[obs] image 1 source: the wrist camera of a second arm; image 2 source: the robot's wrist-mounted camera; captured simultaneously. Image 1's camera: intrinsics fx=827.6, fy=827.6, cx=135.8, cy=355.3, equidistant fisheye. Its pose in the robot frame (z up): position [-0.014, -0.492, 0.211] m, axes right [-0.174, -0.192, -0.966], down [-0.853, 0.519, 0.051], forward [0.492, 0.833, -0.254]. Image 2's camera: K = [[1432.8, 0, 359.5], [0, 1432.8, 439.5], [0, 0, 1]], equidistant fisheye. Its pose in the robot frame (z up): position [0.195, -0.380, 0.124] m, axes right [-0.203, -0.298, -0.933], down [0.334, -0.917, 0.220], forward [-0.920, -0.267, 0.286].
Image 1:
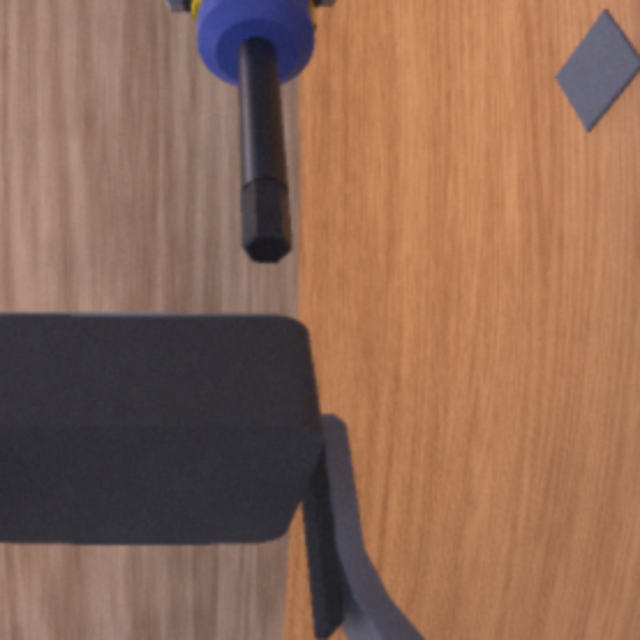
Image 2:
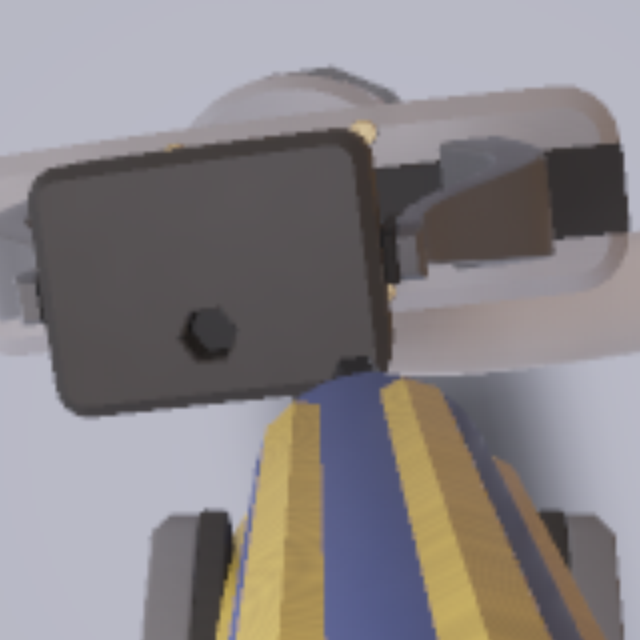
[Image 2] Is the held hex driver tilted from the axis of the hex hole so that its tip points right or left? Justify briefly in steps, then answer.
Tip at [356, 381]
50 mm back along its center line: [375, 502]
If it were straight, that would be at [327, 505]
The difference has a component of 48.5 px right
At about 12.79 px/mm, that's 48.5 / 12.79 = 3.8 mm
Its tail end leans asin(3.8 / 50) = 4° that way, so its tip points left
So: Left
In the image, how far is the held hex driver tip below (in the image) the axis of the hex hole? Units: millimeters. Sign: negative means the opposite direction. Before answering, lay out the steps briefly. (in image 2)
Tip at [356, 381], hex hole at [209, 335]
Gap along the axis ≈ 11.3 mm
Pushed straight in, it lands at [361, 362]
Its miss has a component of 26.2 px toward the bottom of the picture
Scale that way ≈ 8.21 px/mm
Offset = 26.2 / 8.21 = 3.2 mm
So: 3.2
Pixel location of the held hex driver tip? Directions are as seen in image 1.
[267, 250]
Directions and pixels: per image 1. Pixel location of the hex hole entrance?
[123, 348]
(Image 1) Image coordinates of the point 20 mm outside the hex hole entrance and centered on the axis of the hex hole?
[124, 228]
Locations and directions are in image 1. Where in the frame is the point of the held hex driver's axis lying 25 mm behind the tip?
[261, 124]
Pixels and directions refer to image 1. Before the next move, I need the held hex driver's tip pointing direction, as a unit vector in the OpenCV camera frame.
[-0.07, 0.82, -0.57]
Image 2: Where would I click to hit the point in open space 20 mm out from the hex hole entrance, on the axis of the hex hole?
[181, 366]
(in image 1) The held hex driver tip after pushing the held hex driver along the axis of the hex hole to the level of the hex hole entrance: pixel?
[277, 322]
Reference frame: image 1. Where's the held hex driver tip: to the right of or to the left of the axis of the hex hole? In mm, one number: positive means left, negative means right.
-18.3
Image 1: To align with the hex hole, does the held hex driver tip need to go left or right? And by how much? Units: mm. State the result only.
18.3 mm left
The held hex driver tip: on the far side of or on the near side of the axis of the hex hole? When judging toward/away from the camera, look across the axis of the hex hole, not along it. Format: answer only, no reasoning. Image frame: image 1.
Near side
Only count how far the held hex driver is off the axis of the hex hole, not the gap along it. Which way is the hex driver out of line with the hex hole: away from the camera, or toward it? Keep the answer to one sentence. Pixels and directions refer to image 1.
It is out of line toward the camera.
